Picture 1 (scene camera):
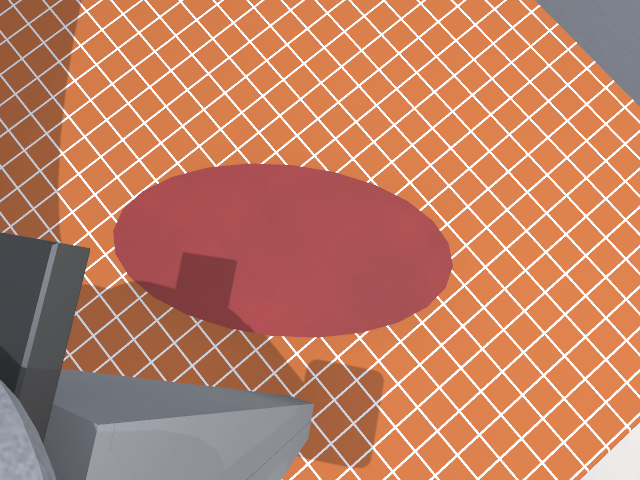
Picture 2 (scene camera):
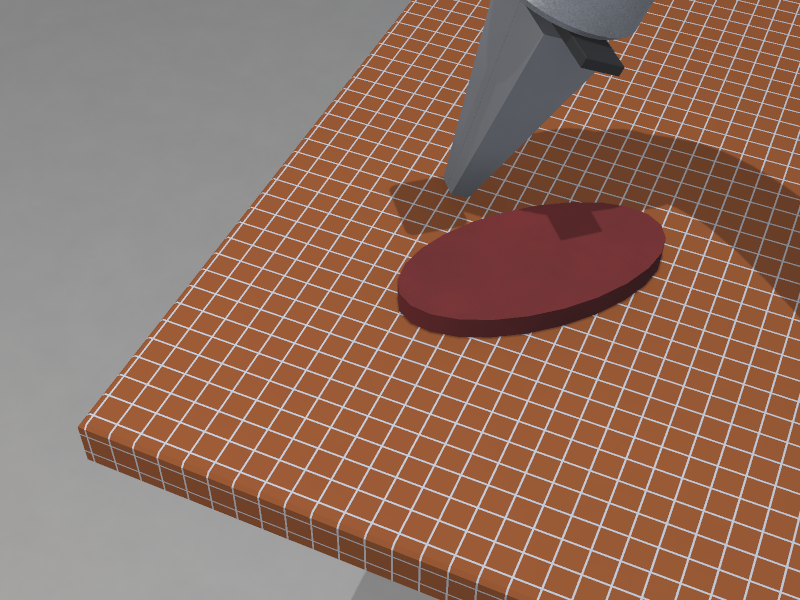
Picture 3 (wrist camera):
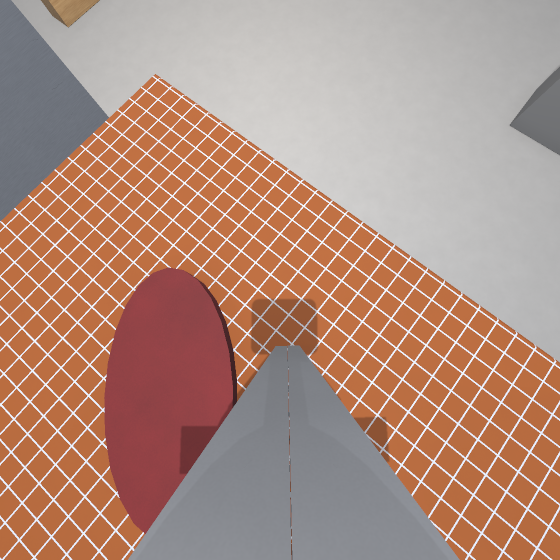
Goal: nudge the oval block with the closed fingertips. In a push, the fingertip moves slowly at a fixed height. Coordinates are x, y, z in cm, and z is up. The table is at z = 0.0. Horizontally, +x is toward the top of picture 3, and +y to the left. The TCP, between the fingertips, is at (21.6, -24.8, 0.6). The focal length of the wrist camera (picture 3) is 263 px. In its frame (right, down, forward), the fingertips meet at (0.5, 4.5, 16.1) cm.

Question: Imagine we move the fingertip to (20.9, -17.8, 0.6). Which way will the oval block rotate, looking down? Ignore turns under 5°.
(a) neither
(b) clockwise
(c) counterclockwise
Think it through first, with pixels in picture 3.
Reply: The push goes from (287, 353) to (173, 365).
In picture 3, it goes mostly left.
The center of mass is at (173, 389).
The push's line passes above the center of mass.
Pushing left, above the center of mass, turns it counterclockwise.
Answer: c

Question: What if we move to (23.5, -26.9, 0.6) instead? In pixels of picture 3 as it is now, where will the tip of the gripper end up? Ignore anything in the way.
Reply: (321, 322)

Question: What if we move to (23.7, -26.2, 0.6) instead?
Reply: (308, 318)

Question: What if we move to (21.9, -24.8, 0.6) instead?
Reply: (287, 348)
